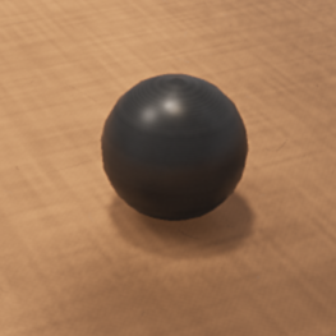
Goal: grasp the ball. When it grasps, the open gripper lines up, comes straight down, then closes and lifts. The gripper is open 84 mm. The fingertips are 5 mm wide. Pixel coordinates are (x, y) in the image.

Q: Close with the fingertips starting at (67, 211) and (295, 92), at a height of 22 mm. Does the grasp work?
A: Yes
